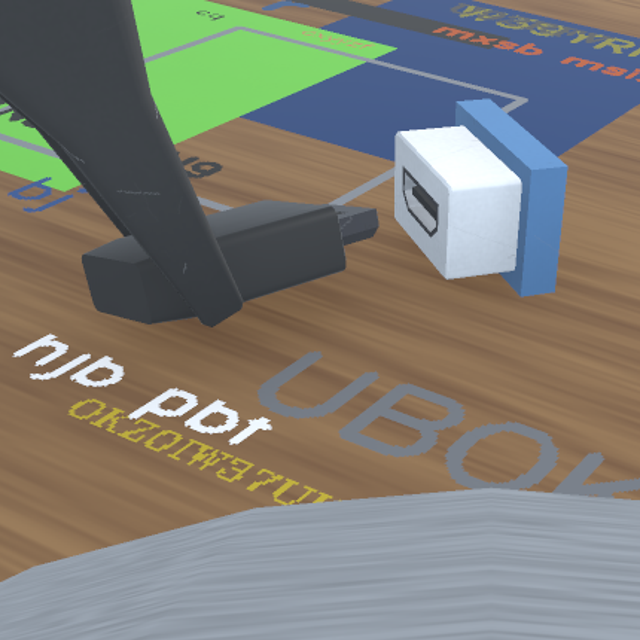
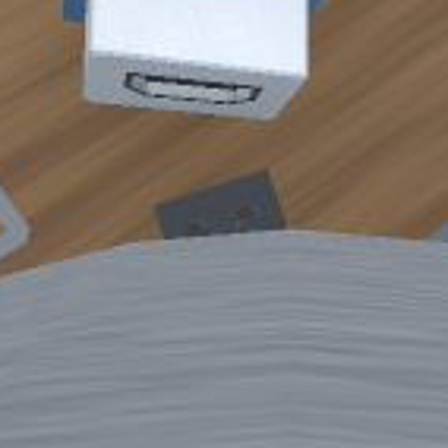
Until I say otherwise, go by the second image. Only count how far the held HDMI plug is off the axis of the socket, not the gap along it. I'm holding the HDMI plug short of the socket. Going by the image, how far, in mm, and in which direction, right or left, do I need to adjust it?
2.6 mm, left
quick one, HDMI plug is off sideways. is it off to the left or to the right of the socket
to the right
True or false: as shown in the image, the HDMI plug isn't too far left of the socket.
True
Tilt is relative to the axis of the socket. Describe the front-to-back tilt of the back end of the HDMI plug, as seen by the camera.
Leaning away from the camera
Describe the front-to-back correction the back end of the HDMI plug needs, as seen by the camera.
Leaning toward the camera
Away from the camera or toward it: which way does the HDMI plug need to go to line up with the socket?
toward
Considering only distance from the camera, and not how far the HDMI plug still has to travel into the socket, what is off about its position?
It is too far from the camera
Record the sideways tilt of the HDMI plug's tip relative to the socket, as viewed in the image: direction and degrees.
Left, 19°
